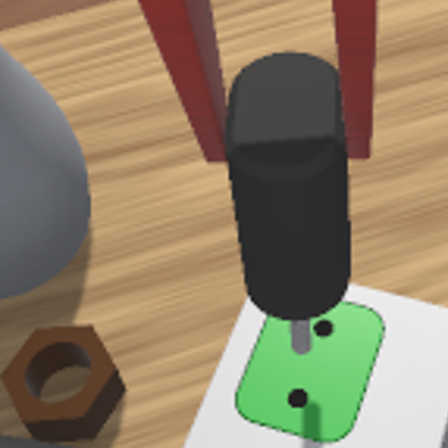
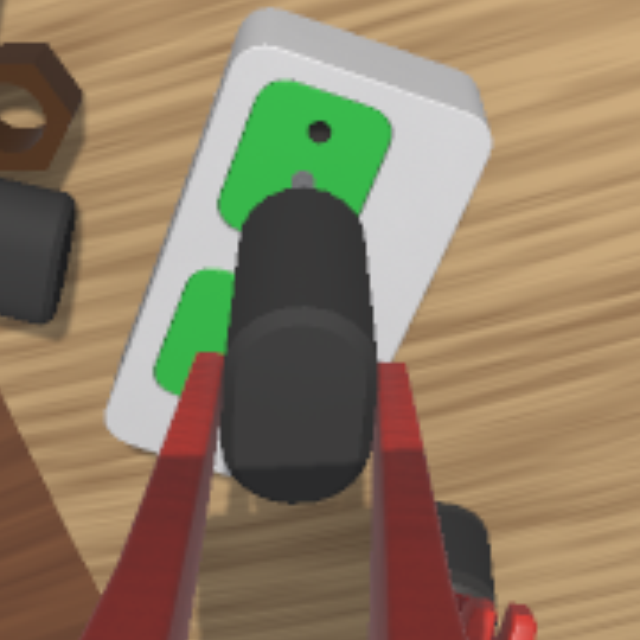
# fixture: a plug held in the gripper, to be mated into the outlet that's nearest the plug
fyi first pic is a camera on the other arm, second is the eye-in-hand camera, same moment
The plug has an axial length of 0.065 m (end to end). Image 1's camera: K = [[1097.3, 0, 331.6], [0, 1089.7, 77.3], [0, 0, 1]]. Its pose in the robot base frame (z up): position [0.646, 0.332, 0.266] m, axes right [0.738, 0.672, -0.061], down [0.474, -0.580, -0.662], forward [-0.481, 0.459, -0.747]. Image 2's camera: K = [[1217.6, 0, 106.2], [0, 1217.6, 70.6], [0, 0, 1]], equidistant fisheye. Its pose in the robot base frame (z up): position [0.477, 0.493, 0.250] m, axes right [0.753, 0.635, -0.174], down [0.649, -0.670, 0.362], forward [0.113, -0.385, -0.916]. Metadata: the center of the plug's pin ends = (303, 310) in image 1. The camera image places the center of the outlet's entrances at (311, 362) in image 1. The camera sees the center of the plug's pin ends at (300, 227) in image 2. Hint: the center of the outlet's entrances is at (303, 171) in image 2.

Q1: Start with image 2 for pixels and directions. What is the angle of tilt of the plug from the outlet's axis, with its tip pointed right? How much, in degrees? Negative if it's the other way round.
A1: -1
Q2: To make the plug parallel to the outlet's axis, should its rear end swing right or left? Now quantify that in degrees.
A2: left, 1°
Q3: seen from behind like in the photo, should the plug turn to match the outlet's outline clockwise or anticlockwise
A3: clockwise
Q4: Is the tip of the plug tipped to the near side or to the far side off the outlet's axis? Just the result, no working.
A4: far side
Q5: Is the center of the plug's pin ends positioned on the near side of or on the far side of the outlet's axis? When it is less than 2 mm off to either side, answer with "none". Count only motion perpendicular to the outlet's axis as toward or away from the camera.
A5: none
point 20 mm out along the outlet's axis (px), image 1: (304, 321)
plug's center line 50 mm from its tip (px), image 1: (290, 161)
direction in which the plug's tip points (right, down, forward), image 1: [0.03, 0.72, 0.69]
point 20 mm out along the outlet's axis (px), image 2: (300, 217)
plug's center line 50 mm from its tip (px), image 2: (299, 362)
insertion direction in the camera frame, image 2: [0.17, -0.36, 0.92]
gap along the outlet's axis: 24.6 mm
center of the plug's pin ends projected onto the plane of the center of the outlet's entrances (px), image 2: (304, 170)
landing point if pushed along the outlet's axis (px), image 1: (311, 361)
